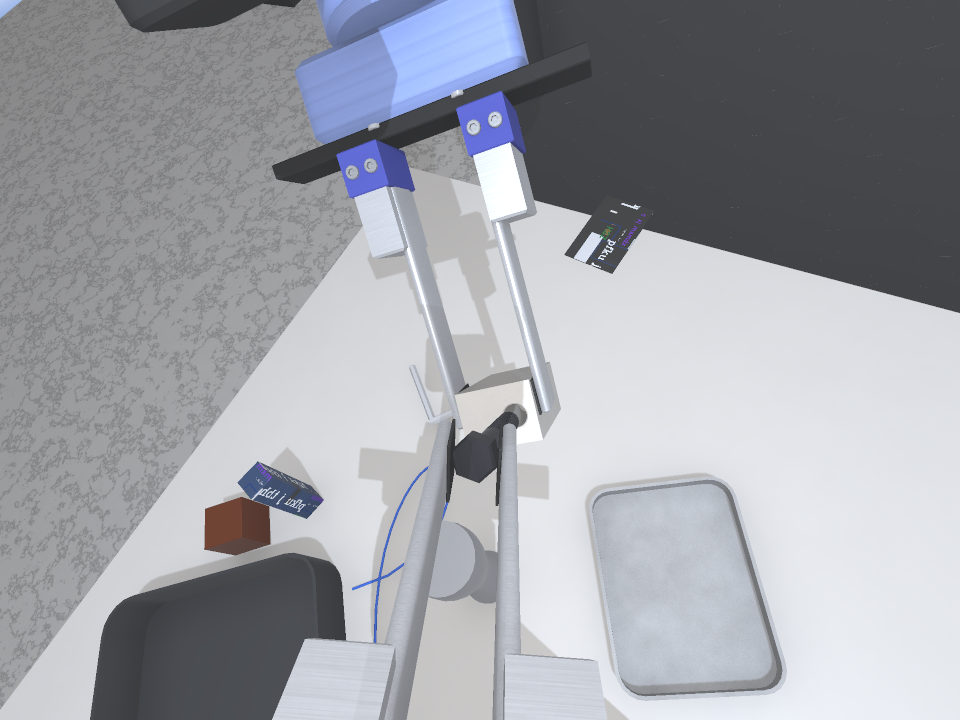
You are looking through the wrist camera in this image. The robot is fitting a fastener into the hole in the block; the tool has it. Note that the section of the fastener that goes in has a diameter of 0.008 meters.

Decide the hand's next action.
It's lined up and straight, so push it straight in.
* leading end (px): [509, 421]
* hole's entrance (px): [514, 415]
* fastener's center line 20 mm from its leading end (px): [496, 434]
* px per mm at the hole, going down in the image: 2.5
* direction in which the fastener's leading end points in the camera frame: [0.27, -0.12, 0.96]
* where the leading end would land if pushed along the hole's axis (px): [515, 415]
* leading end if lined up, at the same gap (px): [508, 422]
